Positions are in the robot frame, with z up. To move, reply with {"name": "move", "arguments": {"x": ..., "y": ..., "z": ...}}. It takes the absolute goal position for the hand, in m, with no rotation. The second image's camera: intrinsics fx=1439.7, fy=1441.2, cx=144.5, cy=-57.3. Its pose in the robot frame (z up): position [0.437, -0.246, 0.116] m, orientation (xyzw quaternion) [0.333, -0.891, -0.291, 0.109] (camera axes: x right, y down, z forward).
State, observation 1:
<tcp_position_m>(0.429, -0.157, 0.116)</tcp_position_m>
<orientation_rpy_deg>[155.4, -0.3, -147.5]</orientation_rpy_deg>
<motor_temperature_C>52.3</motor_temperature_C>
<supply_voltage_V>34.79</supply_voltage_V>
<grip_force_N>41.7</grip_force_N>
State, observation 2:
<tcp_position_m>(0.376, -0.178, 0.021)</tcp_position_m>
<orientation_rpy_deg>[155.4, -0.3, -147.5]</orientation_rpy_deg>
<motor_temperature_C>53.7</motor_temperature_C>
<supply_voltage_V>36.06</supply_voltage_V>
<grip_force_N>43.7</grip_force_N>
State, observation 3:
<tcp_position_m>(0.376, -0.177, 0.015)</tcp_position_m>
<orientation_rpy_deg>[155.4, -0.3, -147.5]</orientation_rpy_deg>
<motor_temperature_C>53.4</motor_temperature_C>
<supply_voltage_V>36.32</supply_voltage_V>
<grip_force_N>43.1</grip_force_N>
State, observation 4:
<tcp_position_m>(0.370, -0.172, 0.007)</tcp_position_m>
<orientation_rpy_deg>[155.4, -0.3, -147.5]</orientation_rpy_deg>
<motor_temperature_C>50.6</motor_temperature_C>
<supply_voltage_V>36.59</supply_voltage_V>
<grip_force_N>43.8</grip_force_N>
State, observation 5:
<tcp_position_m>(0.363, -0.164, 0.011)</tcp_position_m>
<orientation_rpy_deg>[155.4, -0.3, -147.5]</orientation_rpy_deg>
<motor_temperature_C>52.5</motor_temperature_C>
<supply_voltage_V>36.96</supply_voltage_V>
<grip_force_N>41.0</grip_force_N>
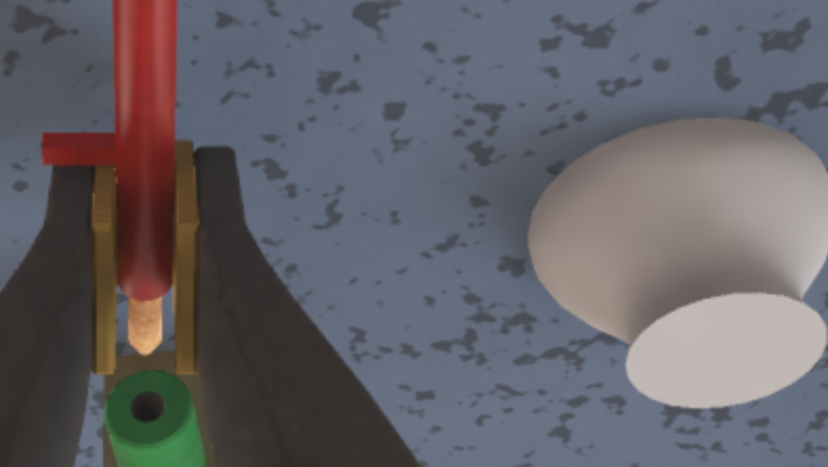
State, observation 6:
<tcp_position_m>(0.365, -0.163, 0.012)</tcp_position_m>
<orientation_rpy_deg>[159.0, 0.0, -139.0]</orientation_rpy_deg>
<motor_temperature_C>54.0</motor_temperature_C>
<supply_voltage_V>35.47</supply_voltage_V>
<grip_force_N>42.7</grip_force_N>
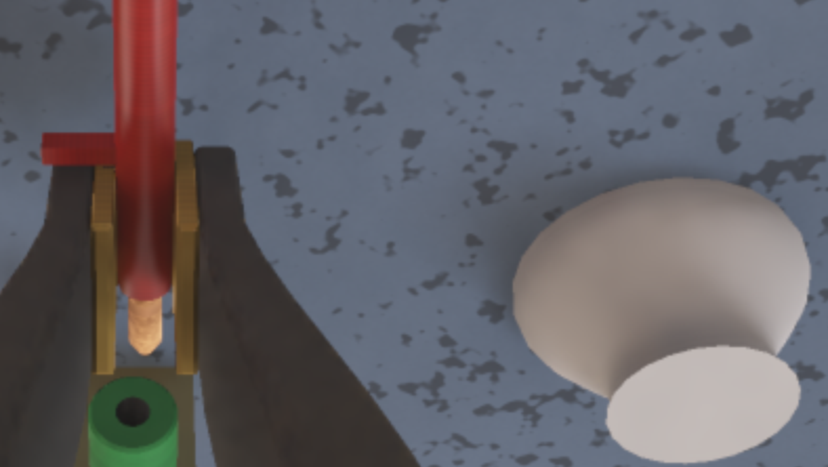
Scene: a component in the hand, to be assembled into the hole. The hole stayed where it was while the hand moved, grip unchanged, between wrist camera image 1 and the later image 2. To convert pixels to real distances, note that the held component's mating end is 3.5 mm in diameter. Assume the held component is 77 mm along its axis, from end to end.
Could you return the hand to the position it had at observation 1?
{"name": "move", "arguments": {"x": 0.429, "y": -0.157, "z": 0.116}}
